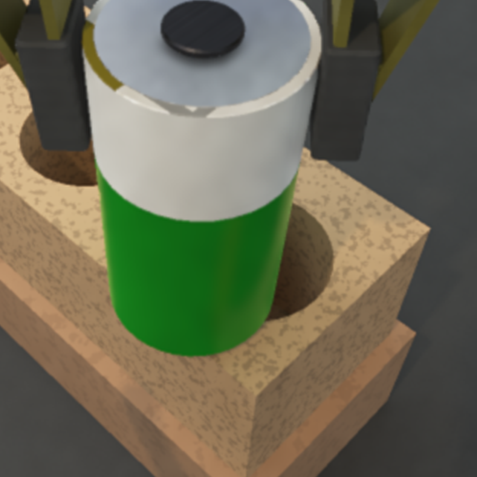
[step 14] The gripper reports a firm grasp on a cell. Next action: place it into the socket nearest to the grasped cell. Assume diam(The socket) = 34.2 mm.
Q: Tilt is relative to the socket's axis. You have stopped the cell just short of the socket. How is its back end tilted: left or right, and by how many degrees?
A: Right, 2°
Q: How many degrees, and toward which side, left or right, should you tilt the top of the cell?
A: 2 degrees, left
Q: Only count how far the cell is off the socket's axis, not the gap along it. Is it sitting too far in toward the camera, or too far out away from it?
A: Too far in toward the camera
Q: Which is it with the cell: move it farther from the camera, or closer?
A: Move it farther from the camera, 10.2 mm.
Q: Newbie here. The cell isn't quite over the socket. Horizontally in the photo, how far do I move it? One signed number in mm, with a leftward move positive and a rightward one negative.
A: -12.2 mm
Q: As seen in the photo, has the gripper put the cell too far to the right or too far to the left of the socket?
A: It has put it too far to the left.
